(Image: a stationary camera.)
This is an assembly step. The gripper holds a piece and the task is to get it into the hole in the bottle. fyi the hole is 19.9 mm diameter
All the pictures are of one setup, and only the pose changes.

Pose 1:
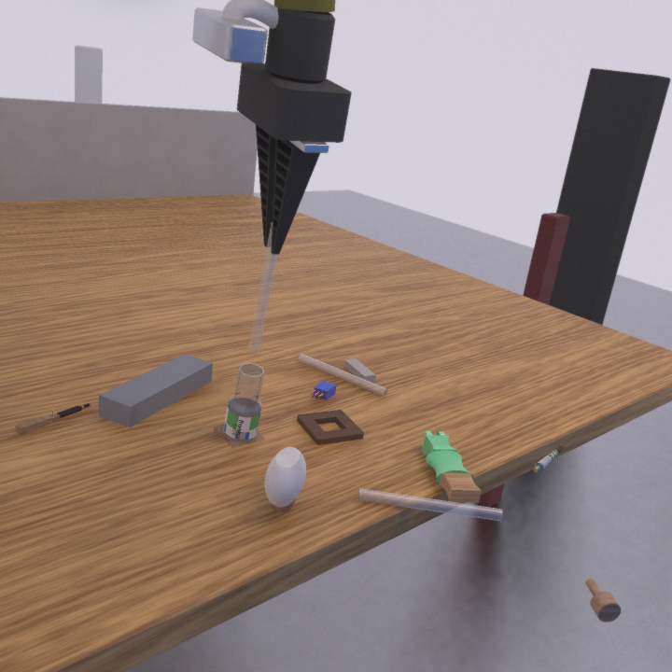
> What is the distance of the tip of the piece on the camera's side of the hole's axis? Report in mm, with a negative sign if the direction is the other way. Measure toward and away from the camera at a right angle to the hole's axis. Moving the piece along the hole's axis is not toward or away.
-1.0
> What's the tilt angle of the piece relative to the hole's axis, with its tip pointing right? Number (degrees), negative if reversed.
0
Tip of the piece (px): (253, 350)
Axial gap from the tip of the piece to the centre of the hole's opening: 20.1 mm

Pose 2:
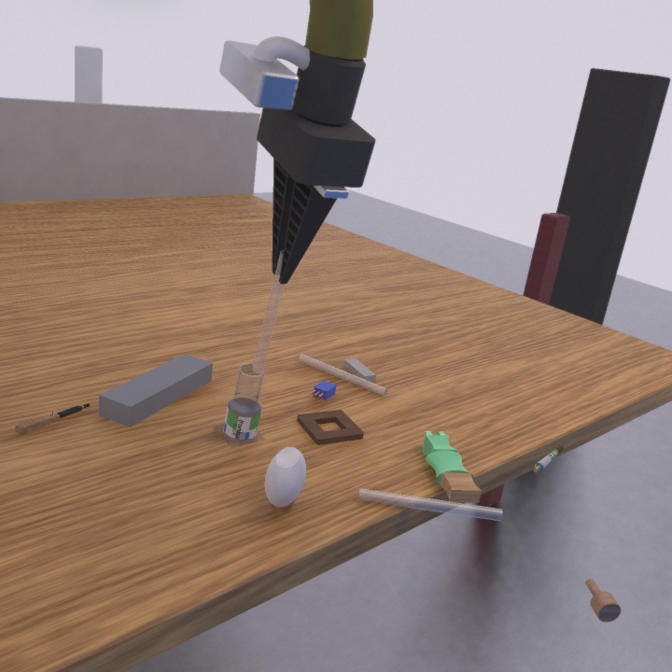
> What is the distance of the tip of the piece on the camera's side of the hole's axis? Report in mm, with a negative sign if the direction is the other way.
-0.5
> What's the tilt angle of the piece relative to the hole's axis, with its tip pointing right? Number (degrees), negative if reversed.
-2
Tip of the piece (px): (257, 370)
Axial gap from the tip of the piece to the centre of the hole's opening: 0.7 mm

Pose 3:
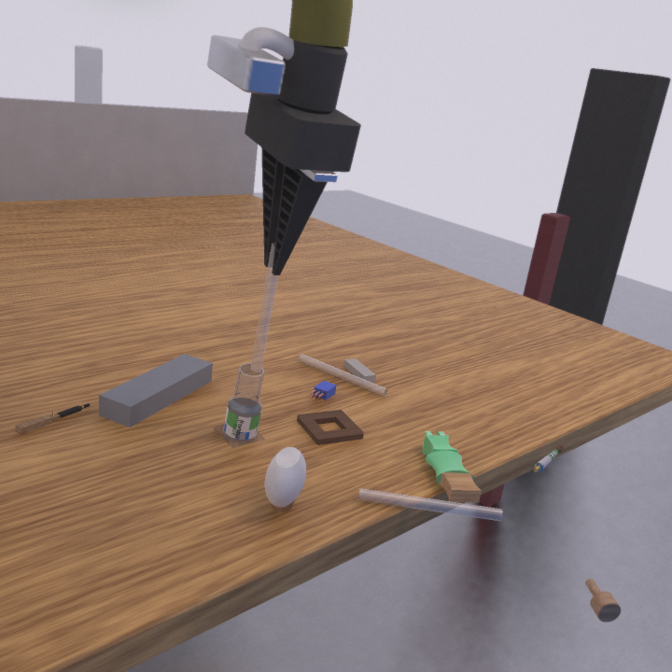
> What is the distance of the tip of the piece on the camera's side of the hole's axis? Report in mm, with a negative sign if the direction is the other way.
-1.8
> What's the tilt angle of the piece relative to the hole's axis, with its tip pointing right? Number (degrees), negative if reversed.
1
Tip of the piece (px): (255, 369)
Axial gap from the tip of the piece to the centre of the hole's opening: 0.3 mm

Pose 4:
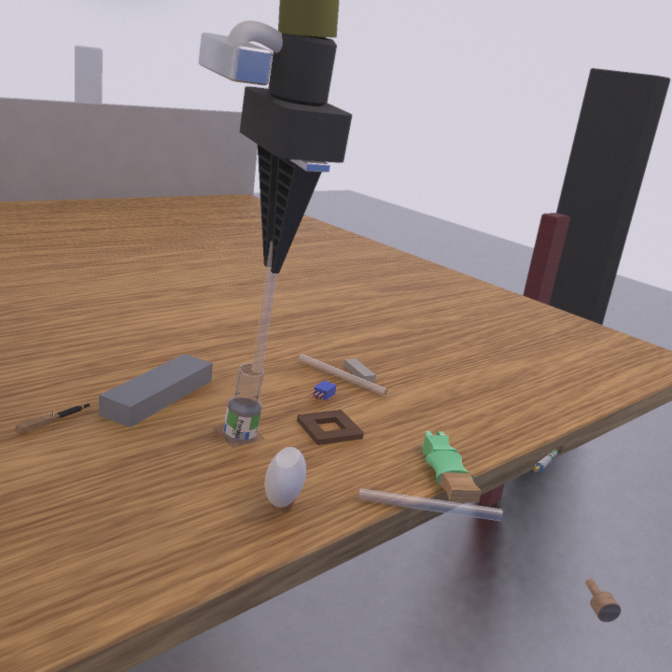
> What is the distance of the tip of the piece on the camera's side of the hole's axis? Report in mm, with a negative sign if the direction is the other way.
3.2
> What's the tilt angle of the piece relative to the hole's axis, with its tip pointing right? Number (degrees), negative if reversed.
2
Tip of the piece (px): (256, 370)
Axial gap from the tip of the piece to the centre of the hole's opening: 2.7 mm
